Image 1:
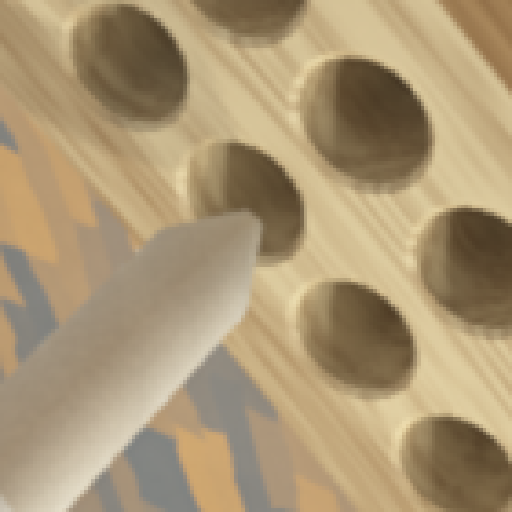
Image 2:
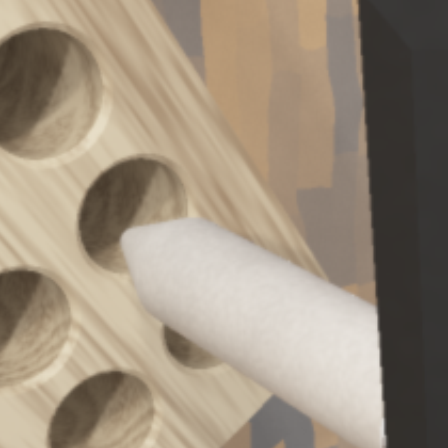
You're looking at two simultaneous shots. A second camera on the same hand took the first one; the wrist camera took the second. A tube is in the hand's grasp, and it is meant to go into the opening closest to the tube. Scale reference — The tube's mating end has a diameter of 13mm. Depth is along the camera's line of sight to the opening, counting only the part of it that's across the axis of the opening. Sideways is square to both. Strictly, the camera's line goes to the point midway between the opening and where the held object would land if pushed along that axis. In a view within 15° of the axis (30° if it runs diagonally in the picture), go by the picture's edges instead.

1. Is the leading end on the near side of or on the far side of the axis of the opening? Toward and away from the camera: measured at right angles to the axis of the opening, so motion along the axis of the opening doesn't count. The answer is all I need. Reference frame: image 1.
Near side
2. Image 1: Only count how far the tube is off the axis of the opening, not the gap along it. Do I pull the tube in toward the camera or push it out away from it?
Push it out away from the camera, 2.9 mm.
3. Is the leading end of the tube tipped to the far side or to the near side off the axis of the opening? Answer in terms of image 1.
Near side
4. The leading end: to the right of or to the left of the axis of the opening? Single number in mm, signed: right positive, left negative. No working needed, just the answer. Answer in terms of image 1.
2.2
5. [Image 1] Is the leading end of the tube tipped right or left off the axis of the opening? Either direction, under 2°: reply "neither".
neither
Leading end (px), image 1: (248,223)
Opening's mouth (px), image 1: (240,203)
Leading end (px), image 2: (132,240)
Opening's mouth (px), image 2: (138,219)
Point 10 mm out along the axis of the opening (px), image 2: (179,244)
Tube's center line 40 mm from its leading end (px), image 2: (340,360)
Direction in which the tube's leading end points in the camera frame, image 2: [-0.67, -0.35, 0.65]
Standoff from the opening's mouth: 4.9 mm
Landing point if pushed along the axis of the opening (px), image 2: (113,227)
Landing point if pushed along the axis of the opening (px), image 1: (267,202)
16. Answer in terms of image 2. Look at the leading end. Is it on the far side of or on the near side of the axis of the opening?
Near side
